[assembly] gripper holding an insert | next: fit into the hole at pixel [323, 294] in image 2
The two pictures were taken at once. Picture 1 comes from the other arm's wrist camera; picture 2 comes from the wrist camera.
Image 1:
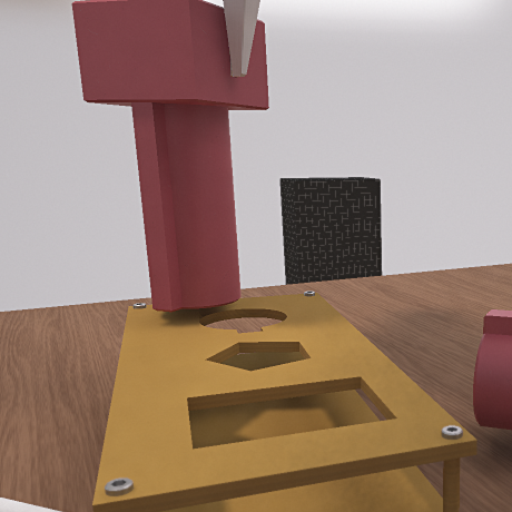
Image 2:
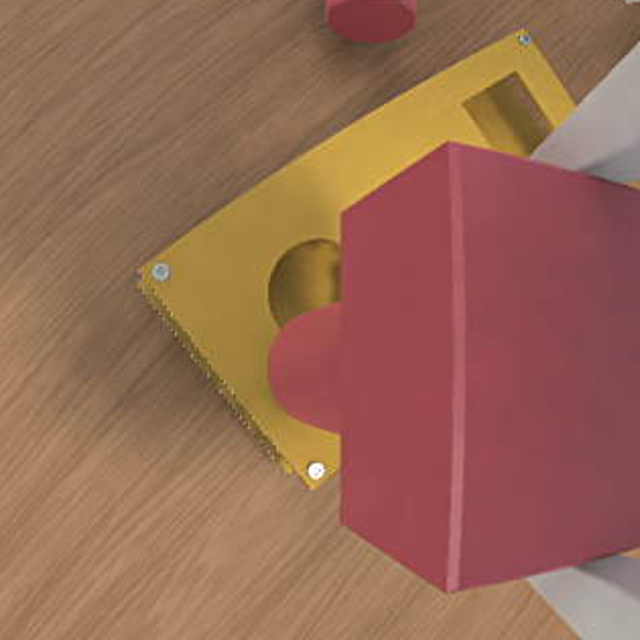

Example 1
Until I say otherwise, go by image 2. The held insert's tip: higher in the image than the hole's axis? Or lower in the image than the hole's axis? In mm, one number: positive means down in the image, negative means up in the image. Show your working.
Tip at (323, 368), hole at (323, 294)
Gap along the axis ≈ 6.7 mm
Pushed straight in, it lands at (316, 368)
Its miss has a component of 71.4 px down in the image
Scale that way ≈ 2.79 px/mm
Offset = 71.4 / 2.79 = 25.6 mm
Answer: +25.6
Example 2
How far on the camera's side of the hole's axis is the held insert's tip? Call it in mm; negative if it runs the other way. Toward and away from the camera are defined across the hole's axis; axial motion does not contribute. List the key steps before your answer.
Image 2: tip at (323, 368), hole at (323, 294)
Image 1: tip at (198, 300), hole at (243, 318)
Let g be the gap along the axis, d the offset away from image 2's camera, and s the offset downward in image 2
s ≈ 25.6 mm
In image 2 it looks -8.5 mm out along the axis: 0.35 g + 0.92 d - 0.16 s = -8.5
In image 1 it looks 10.5 mm out along the axis: 0.97 g - 0.22 d + 0.09 s = 10.5
Solving: g = 6.8 mm, d = -7.4 mm
Answer: +7.4
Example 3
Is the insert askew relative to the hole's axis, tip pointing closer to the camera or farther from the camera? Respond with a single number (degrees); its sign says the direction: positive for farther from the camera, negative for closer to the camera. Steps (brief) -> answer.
Tip at (323, 368)
50 mm back along its center line: (384, 368)
If it were straight, that would be at (384, 369)
The difference has a component of 0.7 px closer to the camera
At about 3.41 px/mm, that's 0.7 / 3.41 = 0.2 mm
Its rear end leans asin(0.2 / 50) = 0° that way
Answer: 0
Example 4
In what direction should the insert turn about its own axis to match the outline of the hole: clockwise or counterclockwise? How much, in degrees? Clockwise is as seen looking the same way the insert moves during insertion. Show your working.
Across its tip, its midline runs from (323, 423) to (323, 313)
Matched to the hole, that would run from (354, 410) to (290, 324)
So it's rolled about 39° clockwise
Answer: 39° counterclockwise
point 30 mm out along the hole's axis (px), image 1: (239, 257)
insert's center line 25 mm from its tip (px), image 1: (194, 250)
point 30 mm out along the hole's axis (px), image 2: (355, 283)
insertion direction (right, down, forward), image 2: [-0.33, -0.01, 0.94]
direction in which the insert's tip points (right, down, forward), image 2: [-0.33, -0.01, 0.94]
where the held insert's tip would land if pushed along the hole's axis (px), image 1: (200, 313)
